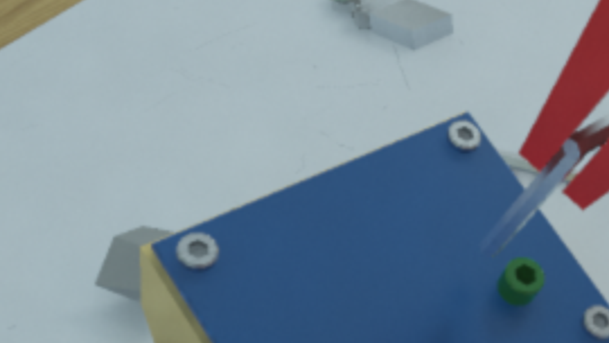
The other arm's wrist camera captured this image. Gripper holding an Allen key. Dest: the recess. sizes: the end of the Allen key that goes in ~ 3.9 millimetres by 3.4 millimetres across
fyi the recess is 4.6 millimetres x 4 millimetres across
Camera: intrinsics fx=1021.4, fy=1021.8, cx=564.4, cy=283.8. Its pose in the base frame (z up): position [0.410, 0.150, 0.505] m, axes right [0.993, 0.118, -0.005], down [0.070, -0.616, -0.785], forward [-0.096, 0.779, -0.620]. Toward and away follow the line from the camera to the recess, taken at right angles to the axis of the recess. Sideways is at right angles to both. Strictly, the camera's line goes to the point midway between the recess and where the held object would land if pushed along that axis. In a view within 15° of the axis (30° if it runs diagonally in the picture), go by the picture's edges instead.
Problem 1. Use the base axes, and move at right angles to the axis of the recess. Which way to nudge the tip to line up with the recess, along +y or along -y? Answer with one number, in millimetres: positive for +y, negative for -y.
0
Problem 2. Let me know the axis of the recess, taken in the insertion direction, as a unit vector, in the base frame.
[-0.39, 0.34, -0.86]
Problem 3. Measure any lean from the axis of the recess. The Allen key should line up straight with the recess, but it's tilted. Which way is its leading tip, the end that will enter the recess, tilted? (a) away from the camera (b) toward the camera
a
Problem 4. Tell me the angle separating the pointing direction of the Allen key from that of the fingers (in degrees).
0.0 degrees
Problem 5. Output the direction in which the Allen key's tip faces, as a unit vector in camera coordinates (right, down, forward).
[-0.40, 0.36, 0.84]
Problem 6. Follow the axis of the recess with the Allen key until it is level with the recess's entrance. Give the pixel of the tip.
(483, 258)
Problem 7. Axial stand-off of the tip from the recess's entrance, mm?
3 mm
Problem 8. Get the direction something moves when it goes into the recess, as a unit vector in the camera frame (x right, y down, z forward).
[-0.34, 0.43, 0.83]
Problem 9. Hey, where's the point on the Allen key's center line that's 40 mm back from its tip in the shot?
(578, 145)
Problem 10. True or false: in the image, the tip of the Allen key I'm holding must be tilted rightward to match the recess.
True
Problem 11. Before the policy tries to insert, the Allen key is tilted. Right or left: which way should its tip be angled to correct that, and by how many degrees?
Right, 5.1 degrees
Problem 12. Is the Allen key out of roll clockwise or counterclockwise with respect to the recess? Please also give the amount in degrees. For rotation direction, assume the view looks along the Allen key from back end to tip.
Can't tell exactly from this view: somewhere between 7.0 degrees clockwise and 23.0 degrees counterclockwise. A closer look or another angle would help.
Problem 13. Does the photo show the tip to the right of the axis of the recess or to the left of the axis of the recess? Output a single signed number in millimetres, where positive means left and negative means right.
+8
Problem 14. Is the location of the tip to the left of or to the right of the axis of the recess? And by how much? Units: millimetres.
left, 8 mm
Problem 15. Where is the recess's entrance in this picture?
(525, 274)
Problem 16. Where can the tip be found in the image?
(488, 249)
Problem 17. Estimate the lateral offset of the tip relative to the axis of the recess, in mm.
9 mm
